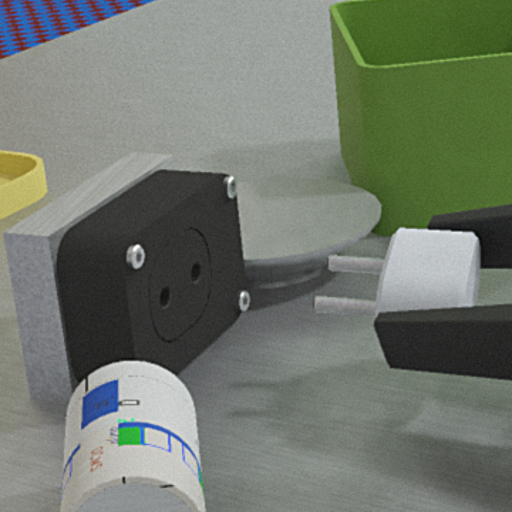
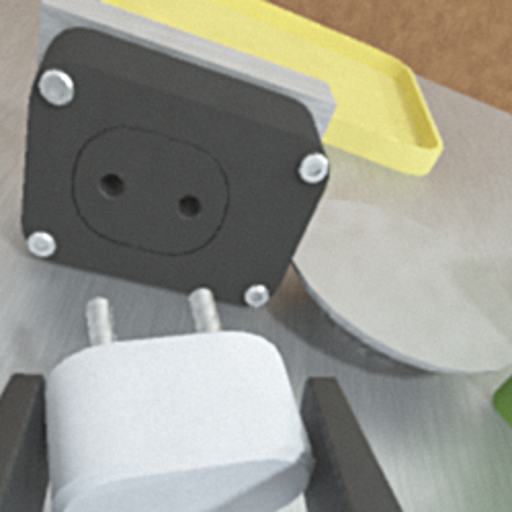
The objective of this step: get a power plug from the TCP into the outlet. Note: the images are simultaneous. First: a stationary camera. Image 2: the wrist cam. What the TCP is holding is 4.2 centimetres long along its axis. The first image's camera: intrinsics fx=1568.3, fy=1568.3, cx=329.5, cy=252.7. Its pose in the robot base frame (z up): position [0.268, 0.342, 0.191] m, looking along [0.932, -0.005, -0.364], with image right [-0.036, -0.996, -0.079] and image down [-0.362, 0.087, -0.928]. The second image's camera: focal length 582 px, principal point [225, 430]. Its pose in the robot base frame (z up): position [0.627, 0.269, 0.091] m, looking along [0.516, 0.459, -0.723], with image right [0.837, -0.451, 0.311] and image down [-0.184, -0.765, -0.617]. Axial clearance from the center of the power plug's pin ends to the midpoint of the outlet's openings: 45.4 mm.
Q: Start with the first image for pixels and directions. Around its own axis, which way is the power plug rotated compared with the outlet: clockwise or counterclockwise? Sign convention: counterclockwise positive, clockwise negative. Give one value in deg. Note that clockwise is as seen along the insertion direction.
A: 14

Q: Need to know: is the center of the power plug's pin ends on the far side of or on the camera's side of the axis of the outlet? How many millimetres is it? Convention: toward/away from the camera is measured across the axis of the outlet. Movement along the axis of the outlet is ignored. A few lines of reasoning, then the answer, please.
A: The first image: tip at [321, 282], outlet at [181, 284]
The second image: tip at [150, 300], outlet at [151, 197]
Let g be the gap along the axis, d the offset away from the first image's camera, and s the offset downward in the first image
s ≈ -4.3 mm
In the first image it looks 39.0 mm out along the axis: 0.88 g + 0.48 d = 39.0
In the second image it looks 1.0 mm across the axis (right is positive): 0.83 d - 0.56 s = 1.0
Solving: g = 45.2 mm, d = -1.7 mm
Final answer: 1.7 mm to the camera's side

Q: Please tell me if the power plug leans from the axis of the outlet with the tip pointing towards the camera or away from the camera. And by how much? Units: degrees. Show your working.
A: Tip at [321, 282]
30 mm back along its center line: [427, 290]
If it were straight, that would be at [421, 292]
The difference has a component of 7.2 px away from the camera
At about 1.23 px/mm, that's 7.2 / 1.23 = 5.9 mm
Its rear end leans asin(5.9 / 30) = 11° that way, so its tip points towards the camera
Final answer: 11 degrees towards
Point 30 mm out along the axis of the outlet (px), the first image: [273, 293]
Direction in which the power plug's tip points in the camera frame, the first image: [-0.98, -0.07, 0.21]
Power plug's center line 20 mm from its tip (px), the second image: [166, 384]
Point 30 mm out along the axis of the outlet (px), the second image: [146, 271]
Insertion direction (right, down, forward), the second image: [-0.05, -0.77, 0.64]
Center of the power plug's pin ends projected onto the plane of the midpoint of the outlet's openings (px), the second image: [156, 179]
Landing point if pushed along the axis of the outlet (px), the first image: [179, 269]

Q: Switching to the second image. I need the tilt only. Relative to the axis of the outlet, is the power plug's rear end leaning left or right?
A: Right

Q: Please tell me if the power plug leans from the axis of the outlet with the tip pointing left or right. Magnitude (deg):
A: 10 degrees left
